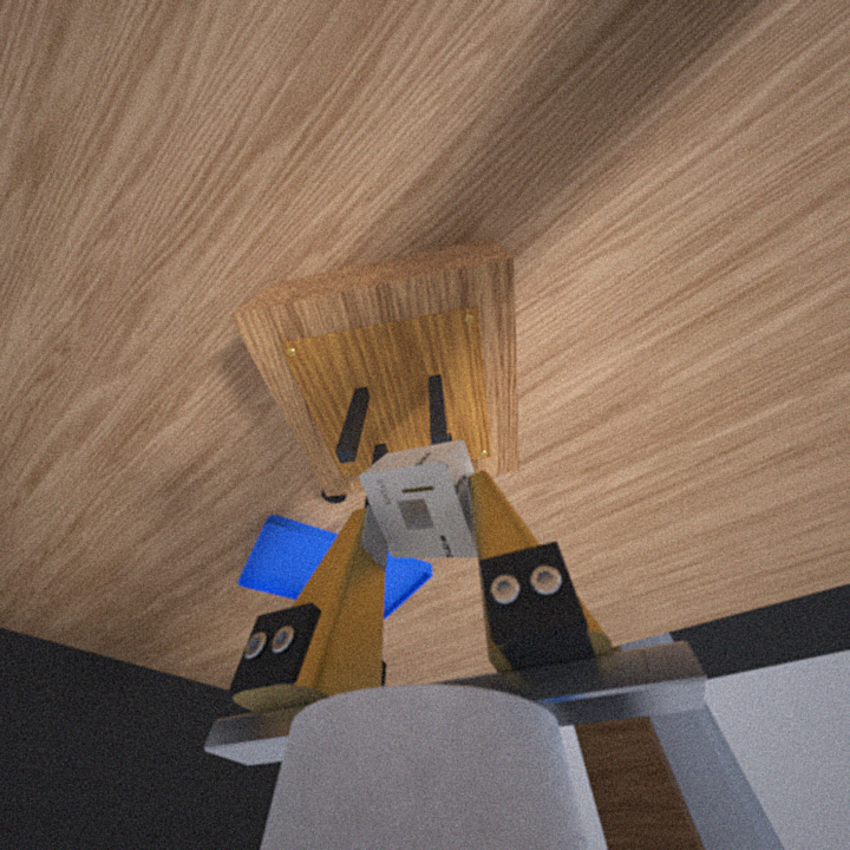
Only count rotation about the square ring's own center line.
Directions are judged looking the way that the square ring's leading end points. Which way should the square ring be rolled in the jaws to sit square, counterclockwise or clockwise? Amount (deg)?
counterclockwise, 4 degrees
